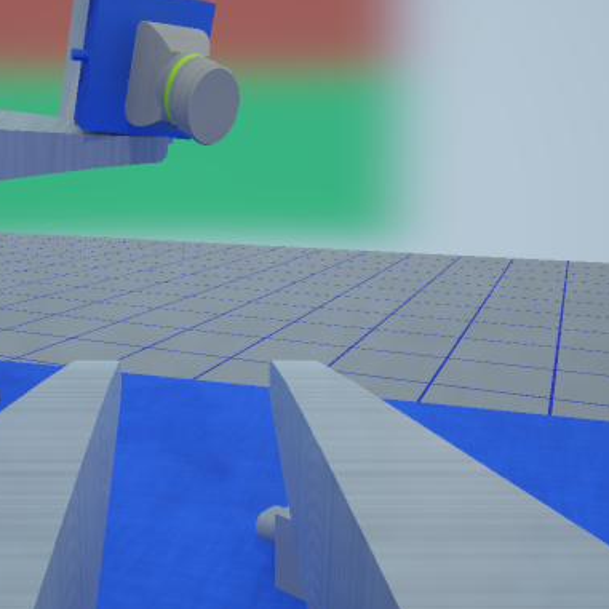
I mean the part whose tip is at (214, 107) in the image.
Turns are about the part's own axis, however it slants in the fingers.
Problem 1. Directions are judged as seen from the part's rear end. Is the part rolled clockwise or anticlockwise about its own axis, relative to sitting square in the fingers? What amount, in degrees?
anticlockwise, 4.9°
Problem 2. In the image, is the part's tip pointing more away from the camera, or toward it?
toward
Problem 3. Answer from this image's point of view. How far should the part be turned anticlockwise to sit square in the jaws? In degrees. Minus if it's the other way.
4.9
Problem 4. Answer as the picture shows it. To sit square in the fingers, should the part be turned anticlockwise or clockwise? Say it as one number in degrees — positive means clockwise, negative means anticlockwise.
-4.9
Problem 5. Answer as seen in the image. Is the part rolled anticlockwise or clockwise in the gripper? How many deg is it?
clockwise, 4.9°
